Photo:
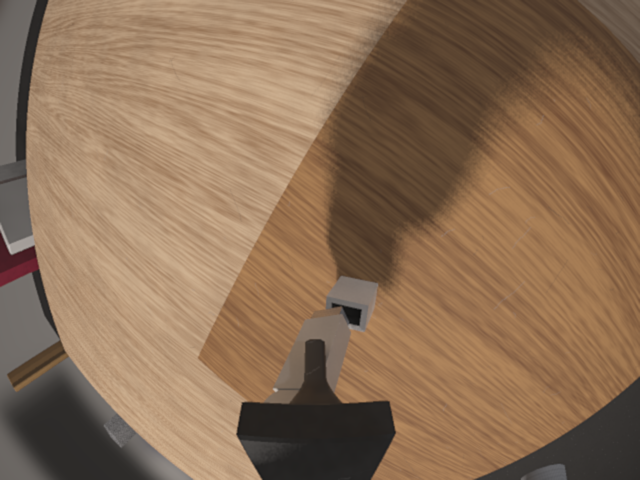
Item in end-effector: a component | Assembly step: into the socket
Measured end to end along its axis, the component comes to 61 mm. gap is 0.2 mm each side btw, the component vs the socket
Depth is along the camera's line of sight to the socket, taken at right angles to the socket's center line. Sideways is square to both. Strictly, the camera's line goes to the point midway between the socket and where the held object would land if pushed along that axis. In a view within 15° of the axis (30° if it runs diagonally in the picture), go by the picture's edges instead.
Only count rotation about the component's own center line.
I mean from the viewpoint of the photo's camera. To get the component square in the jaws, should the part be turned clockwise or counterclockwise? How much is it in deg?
24° clockwise

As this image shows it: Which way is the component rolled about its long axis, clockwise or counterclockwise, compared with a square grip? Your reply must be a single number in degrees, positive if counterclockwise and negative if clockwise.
24

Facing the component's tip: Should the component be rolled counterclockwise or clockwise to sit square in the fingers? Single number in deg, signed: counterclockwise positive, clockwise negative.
24

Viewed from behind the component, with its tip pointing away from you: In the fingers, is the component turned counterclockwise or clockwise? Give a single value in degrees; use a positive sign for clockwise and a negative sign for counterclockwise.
-24
